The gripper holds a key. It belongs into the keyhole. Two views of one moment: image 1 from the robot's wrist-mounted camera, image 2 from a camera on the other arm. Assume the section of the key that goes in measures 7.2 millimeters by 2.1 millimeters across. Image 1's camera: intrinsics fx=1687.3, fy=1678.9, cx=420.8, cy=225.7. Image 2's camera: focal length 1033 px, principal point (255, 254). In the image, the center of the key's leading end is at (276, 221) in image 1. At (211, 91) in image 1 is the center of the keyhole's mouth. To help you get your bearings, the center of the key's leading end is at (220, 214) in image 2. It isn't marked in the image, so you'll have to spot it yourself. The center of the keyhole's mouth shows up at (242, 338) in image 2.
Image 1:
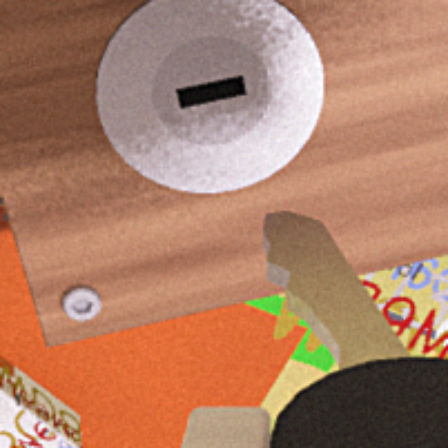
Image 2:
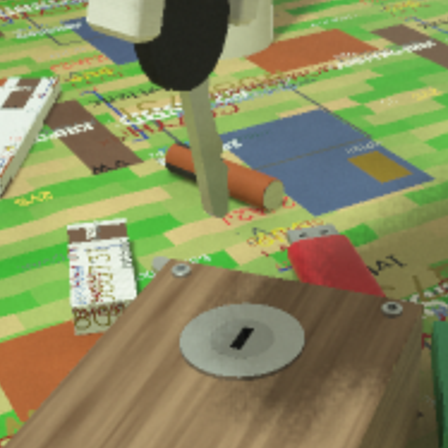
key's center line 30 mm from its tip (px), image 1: (380, 390)
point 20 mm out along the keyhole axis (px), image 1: (232, 169)
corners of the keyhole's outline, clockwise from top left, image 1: (175, 89), (242, 74), (247, 94), (180, 109)
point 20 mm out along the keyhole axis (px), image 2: (237, 253)
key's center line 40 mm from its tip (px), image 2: (182, 15)
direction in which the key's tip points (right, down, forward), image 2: [0.14, 0.79, 0.60]
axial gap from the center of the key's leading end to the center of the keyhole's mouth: 30 mm
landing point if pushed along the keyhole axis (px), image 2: (228, 344)
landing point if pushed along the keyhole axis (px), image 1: (239, 100)
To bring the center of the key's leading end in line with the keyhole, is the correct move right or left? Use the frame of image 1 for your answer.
left
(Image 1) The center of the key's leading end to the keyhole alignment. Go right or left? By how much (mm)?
left, 3 mm
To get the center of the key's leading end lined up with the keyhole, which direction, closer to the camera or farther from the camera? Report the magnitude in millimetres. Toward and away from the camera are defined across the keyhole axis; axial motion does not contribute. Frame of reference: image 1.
closer, 2 mm
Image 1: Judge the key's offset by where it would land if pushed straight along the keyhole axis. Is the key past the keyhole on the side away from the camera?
Yes
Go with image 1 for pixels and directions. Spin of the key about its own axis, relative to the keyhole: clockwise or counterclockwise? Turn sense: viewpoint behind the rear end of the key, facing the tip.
clockwise
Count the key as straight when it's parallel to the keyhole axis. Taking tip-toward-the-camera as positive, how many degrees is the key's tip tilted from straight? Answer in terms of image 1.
3 degrees
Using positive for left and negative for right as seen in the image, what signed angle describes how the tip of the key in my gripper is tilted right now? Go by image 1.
8°
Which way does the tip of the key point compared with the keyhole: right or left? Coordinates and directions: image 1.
Left
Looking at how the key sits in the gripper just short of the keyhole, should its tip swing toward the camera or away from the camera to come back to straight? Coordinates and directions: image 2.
Its tip should swing 6° toward the camera.
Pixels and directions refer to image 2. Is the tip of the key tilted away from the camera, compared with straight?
Yes
